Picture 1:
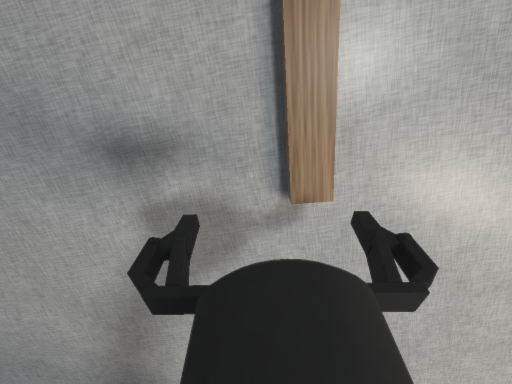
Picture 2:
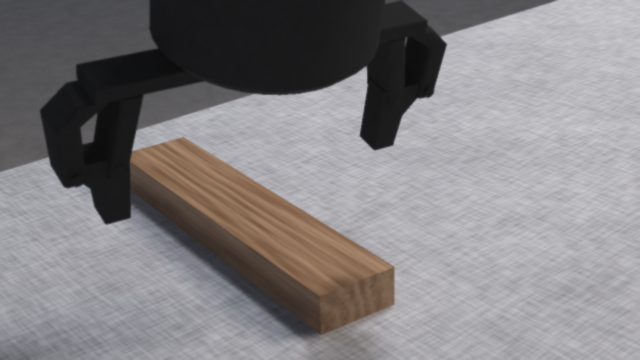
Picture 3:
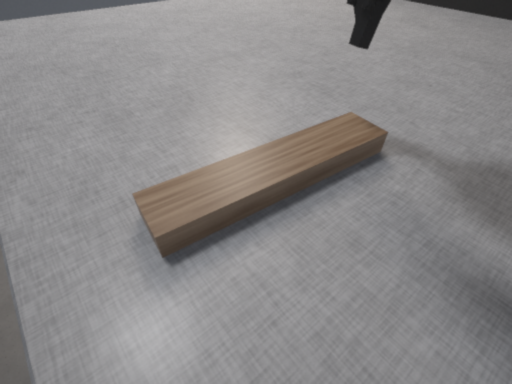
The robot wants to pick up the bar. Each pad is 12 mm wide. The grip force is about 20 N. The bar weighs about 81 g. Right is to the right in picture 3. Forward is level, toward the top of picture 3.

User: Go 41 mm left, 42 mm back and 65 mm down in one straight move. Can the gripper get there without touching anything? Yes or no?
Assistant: No
